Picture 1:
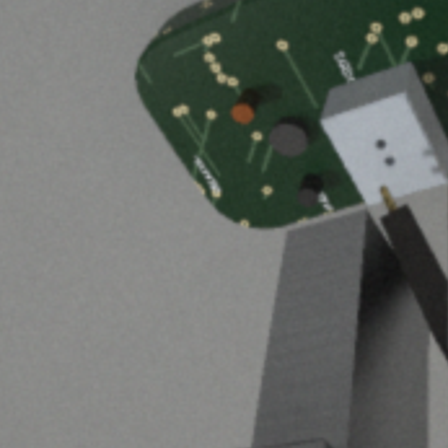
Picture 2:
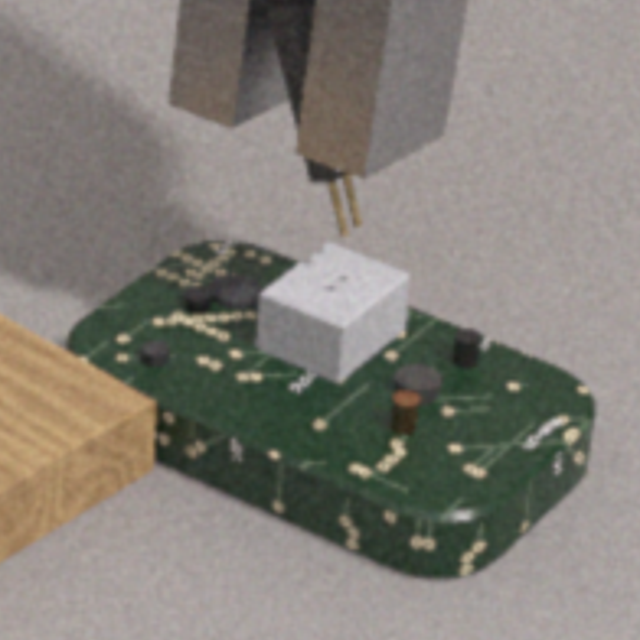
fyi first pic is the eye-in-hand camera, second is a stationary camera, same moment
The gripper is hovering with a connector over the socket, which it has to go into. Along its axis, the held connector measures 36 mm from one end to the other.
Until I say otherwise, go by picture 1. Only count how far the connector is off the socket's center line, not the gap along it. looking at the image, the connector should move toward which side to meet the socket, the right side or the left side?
the left side
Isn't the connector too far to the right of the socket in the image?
Yes
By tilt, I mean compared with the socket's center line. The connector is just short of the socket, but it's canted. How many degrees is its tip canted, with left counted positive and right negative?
+18°
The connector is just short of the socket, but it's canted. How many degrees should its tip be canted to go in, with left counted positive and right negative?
-18°
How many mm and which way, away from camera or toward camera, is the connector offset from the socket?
2.7 mm away from the camera.
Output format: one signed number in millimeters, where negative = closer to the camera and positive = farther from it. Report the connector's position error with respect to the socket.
2.7
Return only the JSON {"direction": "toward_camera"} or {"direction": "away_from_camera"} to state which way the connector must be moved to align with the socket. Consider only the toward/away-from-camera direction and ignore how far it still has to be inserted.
{"direction": "toward_camera"}
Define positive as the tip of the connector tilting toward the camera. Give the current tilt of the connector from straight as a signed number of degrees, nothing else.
-10
